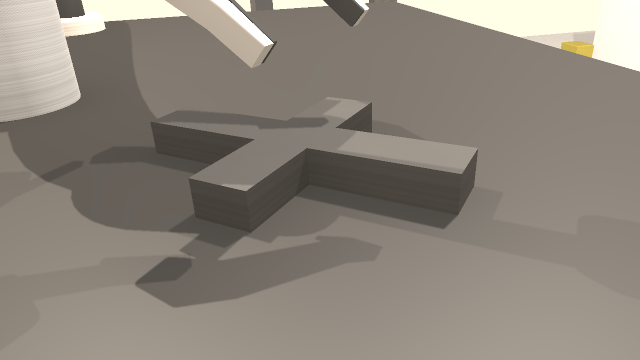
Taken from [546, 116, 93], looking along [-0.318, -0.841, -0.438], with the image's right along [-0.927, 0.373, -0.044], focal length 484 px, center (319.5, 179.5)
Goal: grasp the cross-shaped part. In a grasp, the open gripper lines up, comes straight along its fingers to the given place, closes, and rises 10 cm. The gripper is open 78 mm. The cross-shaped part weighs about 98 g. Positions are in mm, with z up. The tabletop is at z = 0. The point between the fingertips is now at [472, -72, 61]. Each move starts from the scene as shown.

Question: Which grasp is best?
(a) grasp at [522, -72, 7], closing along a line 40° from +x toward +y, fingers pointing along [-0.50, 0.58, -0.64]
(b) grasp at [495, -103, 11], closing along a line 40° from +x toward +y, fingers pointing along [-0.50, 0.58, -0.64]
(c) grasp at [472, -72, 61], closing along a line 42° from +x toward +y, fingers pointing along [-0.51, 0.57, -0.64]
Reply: (b)

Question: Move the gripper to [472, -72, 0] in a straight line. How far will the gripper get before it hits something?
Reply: About 40 mm

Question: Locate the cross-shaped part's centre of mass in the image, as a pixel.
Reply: [297, 150]

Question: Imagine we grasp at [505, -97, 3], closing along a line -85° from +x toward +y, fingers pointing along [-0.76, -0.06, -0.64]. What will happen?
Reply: A finger hits the cross-shaped part on the way in.

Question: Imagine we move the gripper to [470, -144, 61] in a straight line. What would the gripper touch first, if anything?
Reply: Nothing

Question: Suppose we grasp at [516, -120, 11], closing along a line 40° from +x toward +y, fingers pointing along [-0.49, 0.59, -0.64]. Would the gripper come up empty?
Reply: No
